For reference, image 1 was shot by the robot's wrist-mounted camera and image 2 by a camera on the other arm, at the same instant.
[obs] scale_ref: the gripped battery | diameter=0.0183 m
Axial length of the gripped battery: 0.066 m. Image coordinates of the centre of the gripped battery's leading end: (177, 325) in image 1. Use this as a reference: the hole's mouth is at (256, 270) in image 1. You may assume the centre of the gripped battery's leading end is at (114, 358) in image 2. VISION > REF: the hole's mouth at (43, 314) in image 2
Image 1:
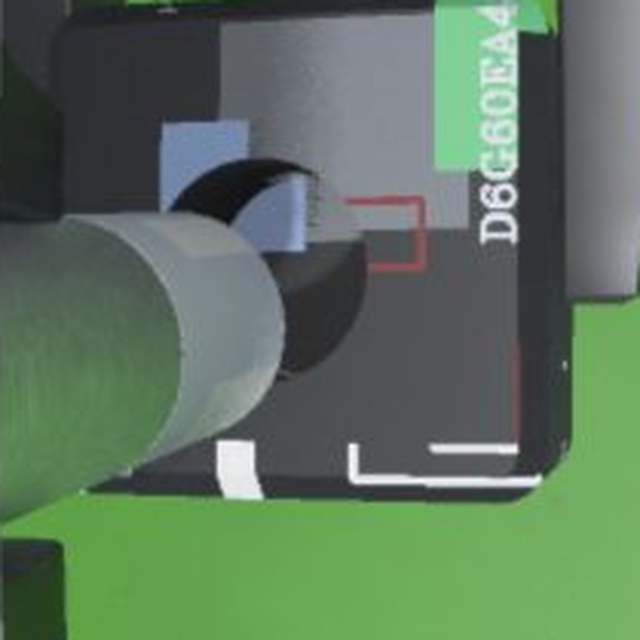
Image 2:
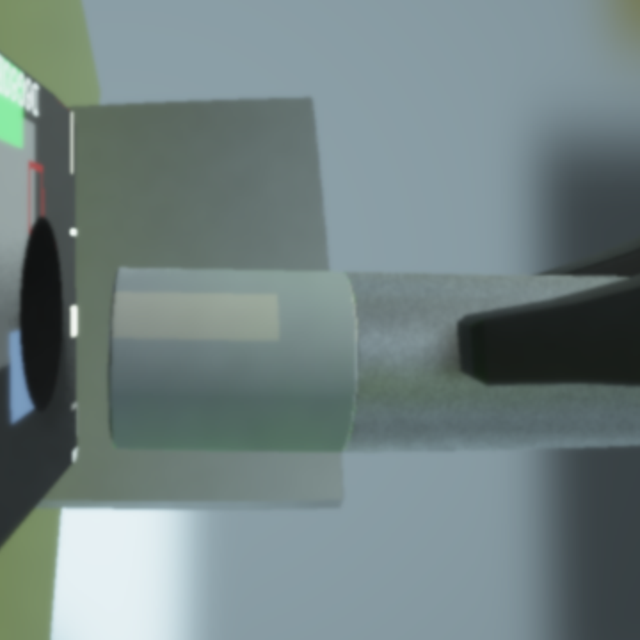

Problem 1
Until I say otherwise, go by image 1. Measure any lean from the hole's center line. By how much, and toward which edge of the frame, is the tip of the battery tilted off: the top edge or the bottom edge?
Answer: 4° toward the top edge

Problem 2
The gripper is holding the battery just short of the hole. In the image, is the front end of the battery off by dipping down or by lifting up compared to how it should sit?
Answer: up

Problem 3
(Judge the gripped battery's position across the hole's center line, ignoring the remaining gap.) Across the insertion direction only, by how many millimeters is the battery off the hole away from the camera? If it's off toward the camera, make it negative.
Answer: +4.6 mm

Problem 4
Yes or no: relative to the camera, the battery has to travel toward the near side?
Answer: Yes

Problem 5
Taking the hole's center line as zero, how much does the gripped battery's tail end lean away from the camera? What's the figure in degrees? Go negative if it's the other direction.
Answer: 1

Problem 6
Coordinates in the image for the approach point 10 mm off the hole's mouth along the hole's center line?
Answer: (219, 266)

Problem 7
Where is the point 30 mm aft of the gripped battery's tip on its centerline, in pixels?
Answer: (9, 363)

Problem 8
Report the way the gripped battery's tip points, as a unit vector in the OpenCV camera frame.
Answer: [0.21, -0.13, 0.97]

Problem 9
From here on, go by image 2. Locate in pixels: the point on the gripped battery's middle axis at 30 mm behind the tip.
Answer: (407, 362)

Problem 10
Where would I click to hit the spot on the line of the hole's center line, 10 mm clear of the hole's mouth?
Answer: (145, 314)

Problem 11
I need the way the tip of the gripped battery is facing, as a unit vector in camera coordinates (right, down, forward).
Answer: [-1.00, -0.02, 0.07]

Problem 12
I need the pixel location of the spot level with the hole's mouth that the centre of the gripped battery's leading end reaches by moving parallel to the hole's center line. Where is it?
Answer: (53, 357)

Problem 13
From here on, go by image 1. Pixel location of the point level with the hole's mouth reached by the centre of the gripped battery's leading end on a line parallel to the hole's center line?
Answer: (202, 325)
